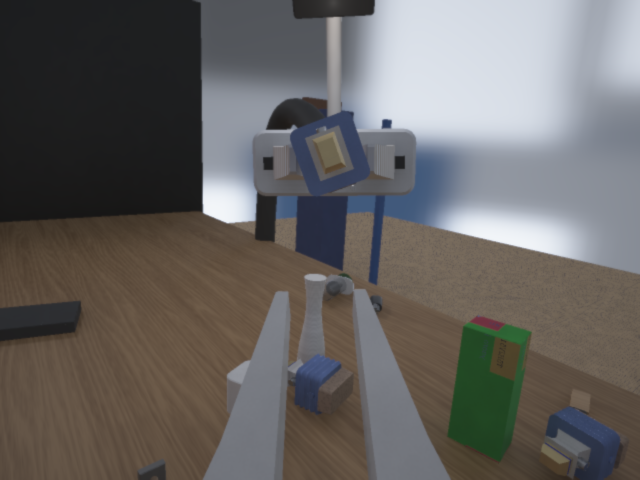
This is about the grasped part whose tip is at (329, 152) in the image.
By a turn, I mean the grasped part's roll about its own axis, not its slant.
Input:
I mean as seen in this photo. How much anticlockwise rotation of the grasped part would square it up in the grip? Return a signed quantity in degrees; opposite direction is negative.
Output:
-20
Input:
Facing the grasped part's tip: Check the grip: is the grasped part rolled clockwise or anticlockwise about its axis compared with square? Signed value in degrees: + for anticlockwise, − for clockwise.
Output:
20
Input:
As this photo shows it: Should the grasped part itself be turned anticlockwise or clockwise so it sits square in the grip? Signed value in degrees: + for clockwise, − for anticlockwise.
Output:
20
